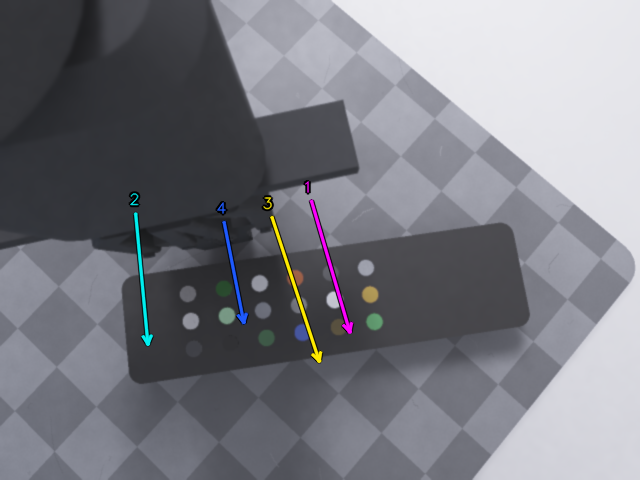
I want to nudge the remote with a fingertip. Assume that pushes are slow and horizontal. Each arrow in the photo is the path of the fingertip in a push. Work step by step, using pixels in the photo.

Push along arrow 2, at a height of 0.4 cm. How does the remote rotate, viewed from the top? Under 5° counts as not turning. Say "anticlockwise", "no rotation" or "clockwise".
Center of mass: (325, 300)
Path: (135, 213) to (147, 344)
Looking along the push, its line passes 8.6 cm right of the center of mass.
Pushing on the right turns it counterclockwise.
Answer: anticlockwise
